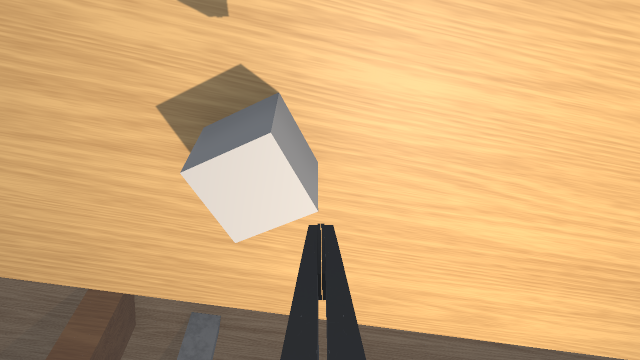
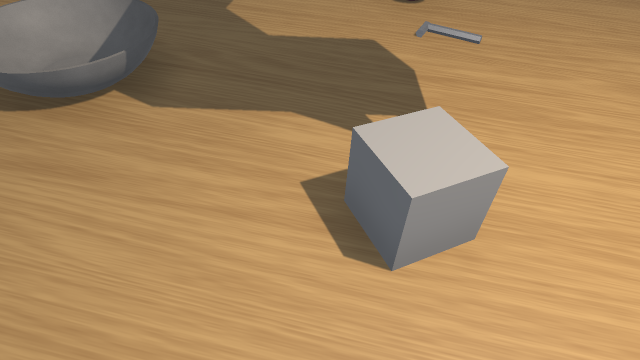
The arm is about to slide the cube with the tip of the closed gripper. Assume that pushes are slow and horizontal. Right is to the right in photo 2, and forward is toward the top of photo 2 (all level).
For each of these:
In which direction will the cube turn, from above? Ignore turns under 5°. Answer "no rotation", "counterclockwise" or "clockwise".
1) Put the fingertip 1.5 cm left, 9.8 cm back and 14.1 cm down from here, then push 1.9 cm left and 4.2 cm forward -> no rotation
